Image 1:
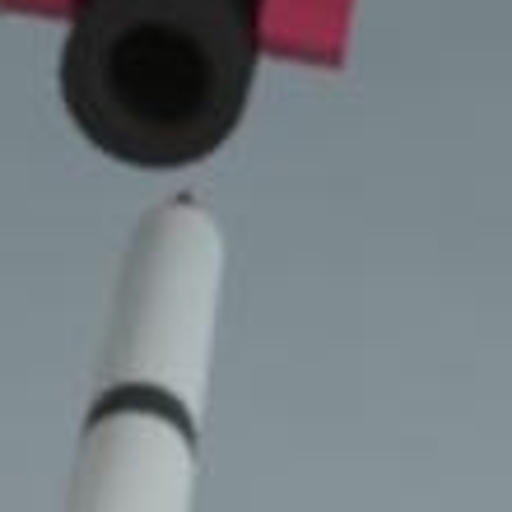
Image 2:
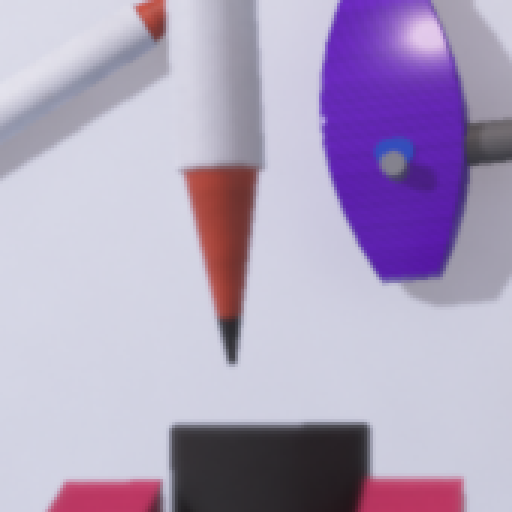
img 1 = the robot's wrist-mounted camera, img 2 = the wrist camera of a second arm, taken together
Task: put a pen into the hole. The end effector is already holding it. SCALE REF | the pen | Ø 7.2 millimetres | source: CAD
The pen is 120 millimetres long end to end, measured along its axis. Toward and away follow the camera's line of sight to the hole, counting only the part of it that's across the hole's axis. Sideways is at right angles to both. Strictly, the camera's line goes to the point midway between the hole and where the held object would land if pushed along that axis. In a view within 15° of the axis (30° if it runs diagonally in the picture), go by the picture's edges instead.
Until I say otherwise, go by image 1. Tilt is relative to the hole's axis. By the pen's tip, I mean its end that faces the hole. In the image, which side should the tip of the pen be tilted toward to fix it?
Right
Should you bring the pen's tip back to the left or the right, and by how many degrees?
The right, 2°
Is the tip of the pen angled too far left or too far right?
Too far left
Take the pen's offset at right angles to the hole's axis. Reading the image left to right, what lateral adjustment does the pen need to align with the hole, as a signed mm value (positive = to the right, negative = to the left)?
-5.5 mm
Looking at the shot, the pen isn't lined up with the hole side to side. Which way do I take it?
Left
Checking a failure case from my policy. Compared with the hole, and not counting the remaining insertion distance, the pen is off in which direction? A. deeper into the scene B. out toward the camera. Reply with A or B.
A
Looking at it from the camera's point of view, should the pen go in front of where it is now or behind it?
front
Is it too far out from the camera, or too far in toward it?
Too far out from the camera, 7.1 mm.
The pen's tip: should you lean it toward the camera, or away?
toward
